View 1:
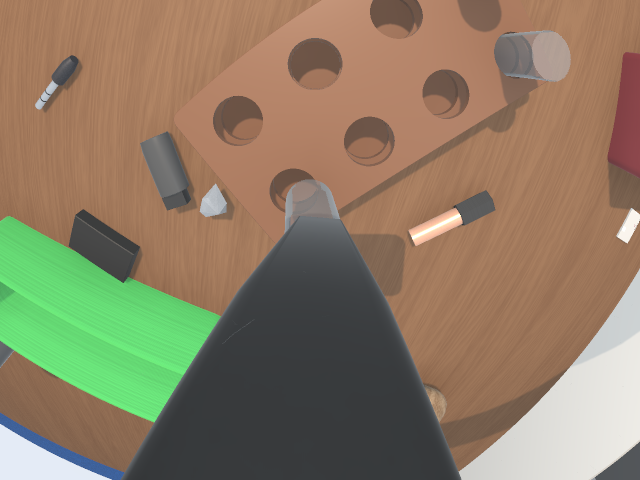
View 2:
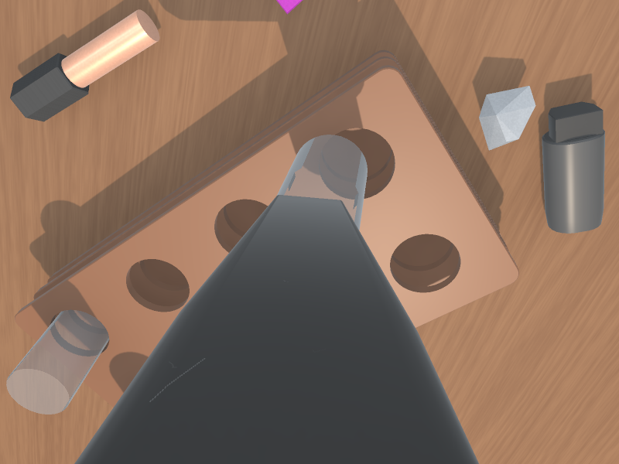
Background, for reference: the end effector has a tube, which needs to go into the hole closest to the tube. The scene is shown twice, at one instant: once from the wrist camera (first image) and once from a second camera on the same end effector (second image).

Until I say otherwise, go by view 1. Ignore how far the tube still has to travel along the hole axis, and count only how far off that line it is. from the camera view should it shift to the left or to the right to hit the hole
to the left

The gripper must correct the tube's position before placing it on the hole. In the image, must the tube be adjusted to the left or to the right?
To the left

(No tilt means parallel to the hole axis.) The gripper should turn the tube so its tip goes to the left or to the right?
So the tip goes to the right.

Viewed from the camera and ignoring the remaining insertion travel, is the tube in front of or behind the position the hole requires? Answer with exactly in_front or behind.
behind

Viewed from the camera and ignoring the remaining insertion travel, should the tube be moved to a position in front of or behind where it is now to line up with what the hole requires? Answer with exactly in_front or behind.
in_front

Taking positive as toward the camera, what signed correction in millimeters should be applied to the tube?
+1 mm
